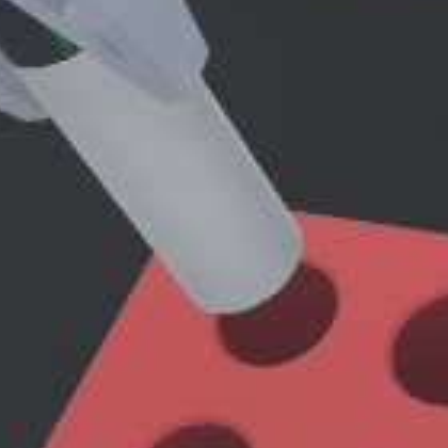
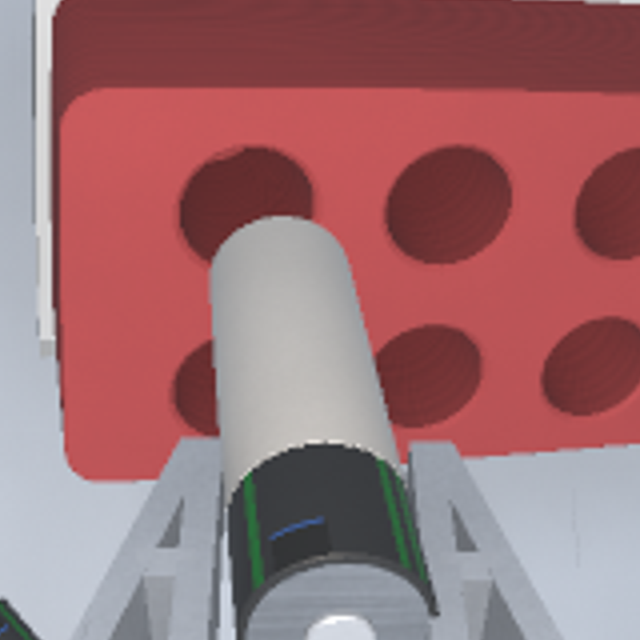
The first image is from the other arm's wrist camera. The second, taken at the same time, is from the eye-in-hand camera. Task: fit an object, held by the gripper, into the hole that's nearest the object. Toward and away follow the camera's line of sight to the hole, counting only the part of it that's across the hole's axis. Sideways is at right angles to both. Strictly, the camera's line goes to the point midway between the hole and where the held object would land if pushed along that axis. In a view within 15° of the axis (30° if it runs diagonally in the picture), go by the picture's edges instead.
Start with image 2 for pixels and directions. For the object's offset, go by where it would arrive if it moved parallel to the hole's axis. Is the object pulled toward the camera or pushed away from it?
pushed
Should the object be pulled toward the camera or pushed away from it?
pulled
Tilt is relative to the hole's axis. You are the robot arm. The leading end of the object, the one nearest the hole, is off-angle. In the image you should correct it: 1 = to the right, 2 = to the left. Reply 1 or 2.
2
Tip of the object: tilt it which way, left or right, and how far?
6° to the left
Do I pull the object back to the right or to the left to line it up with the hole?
left
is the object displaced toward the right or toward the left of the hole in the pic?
toward the right
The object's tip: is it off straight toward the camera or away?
Away, by 3°.
